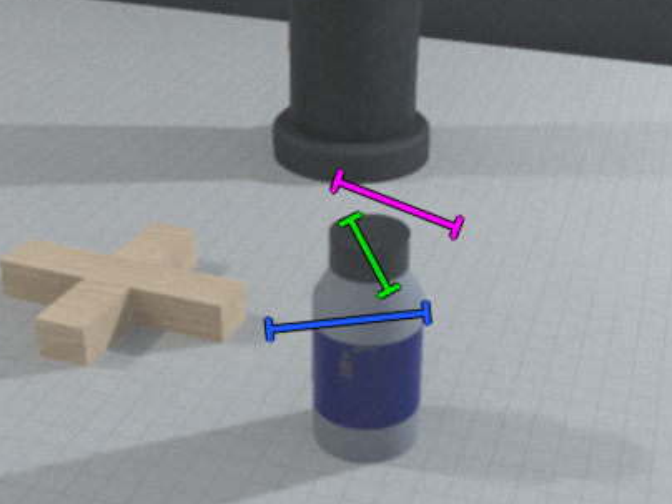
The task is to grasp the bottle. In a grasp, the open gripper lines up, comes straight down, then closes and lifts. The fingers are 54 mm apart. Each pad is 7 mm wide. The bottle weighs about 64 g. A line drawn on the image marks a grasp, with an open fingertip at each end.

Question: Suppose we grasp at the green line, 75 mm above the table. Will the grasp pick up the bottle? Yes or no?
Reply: Yes
